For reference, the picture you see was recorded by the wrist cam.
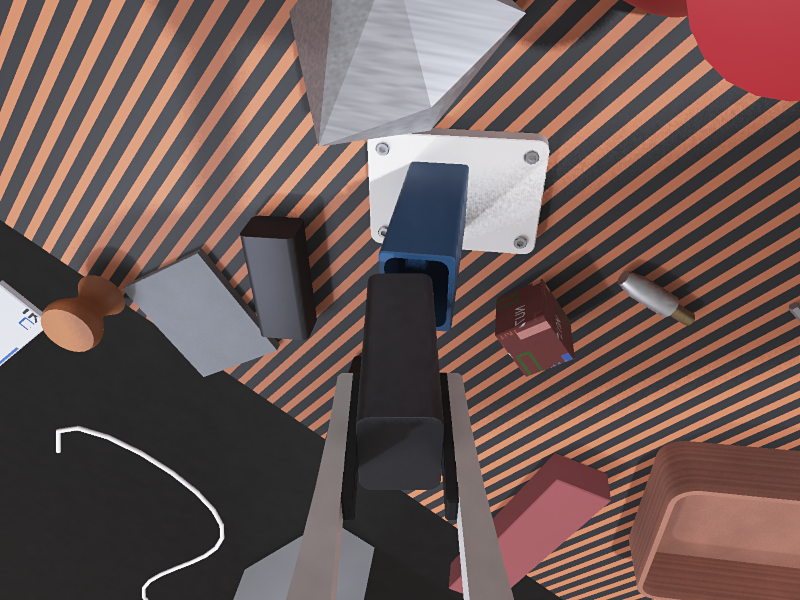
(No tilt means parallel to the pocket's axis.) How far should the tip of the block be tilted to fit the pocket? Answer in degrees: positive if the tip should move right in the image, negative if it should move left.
+8.5°
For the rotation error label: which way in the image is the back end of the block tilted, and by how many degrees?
Right, 8.5°
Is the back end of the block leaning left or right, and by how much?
Right, 8.5°
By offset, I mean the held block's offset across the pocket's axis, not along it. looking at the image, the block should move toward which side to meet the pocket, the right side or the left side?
the right side
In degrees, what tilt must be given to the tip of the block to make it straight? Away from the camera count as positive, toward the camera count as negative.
-2.6°
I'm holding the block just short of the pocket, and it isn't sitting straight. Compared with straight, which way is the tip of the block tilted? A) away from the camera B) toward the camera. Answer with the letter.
A
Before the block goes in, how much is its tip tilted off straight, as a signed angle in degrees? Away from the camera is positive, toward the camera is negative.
+2.6°
